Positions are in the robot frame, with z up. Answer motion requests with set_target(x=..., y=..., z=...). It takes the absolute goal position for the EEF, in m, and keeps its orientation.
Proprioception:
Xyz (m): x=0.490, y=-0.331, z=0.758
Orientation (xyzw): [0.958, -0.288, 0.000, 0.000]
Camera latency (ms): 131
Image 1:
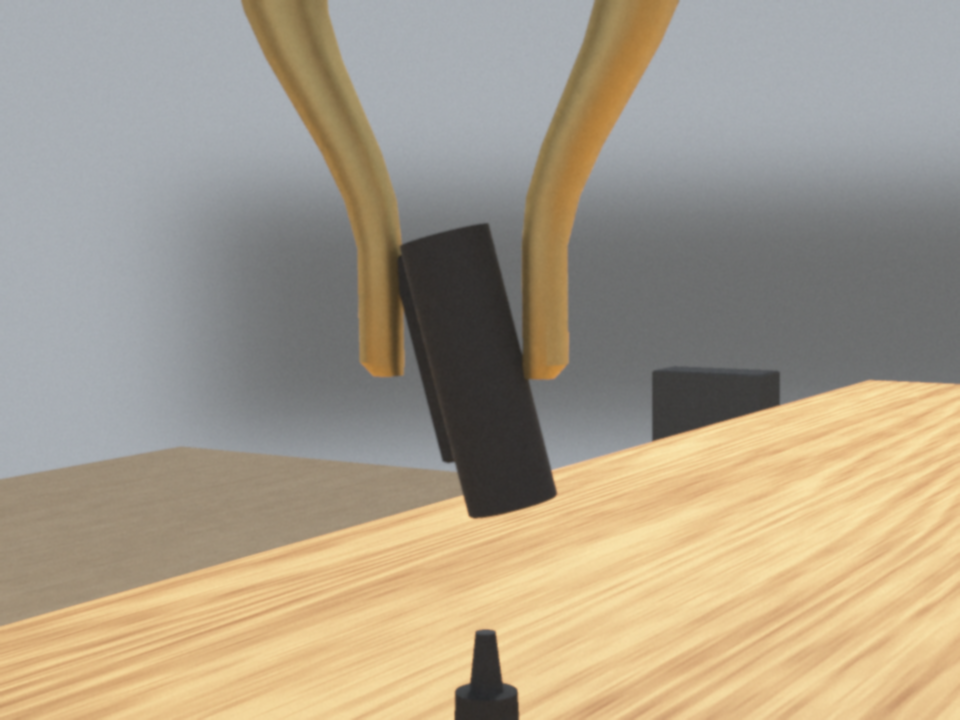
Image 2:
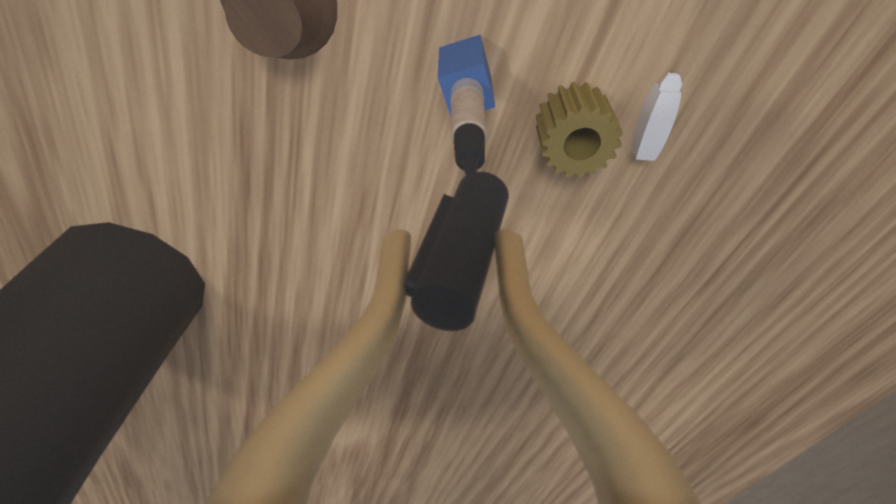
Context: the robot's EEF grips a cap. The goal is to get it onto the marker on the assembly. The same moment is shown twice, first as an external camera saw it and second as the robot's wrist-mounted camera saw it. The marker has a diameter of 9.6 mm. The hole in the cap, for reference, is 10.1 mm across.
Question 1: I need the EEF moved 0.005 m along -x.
set_target(x=0.485, y=-0.331, z=0.758)
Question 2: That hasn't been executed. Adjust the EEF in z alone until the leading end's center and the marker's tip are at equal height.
set_target(x=0.490, y=-0.331, z=0.742)
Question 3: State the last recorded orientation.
[0.958, -0.288, 0.000, 0.000]
